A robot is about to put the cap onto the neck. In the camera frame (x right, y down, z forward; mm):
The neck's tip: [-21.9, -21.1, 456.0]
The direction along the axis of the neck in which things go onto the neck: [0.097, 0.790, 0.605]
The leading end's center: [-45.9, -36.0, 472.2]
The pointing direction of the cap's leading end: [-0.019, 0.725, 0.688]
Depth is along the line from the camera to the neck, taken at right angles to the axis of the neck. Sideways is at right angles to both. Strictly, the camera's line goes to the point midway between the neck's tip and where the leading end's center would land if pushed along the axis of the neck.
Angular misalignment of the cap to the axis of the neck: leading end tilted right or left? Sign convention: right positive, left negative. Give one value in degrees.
-6

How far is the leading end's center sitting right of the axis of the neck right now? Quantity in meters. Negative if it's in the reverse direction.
-0.0201

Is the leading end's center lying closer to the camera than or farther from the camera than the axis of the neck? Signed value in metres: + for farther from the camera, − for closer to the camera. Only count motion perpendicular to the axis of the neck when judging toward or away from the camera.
0.0252

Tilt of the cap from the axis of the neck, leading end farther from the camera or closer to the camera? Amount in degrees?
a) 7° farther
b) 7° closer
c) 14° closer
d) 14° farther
a
